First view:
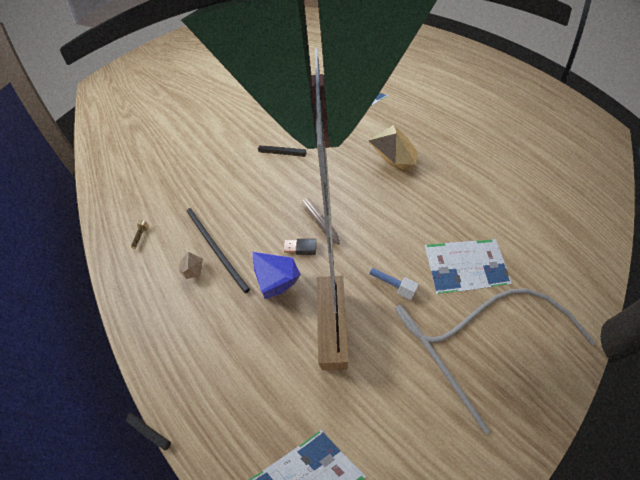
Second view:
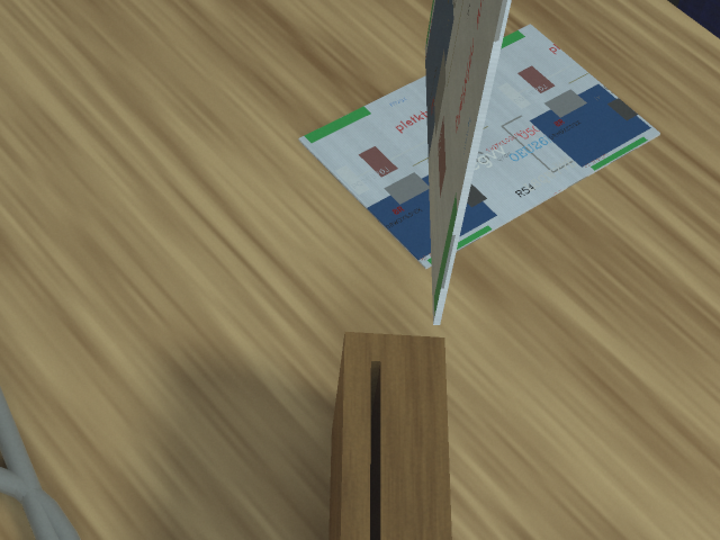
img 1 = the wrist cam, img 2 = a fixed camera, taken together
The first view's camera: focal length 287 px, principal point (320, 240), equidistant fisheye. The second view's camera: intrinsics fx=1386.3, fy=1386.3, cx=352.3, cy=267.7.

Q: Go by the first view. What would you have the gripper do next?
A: It's lined up and straight, so slide it straight in.
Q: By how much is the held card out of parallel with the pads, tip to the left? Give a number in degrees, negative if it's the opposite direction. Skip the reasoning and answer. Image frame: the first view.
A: -0.1
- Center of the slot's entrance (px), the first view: (336, 316)
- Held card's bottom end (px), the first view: (332, 258)
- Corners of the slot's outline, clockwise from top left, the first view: (334, 283), (336, 282), (339, 352), (337, 352)
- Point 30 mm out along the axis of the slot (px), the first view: (335, 301)
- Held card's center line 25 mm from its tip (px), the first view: (330, 226)
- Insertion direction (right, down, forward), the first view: [0.08, 0.55, 0.83]
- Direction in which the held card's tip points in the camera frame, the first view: [0.08, 0.55, 0.83]
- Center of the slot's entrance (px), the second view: (375, 478)
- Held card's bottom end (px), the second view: (431, 176)
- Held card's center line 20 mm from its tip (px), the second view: (450, 73)
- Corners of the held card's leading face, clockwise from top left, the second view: (424, 55), (430, 56), (439, 317), (432, 317)
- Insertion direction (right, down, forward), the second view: [-0.08, 0.63, 0.77]
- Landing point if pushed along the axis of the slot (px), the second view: (375, 477)
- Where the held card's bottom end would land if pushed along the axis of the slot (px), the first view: (336, 316)
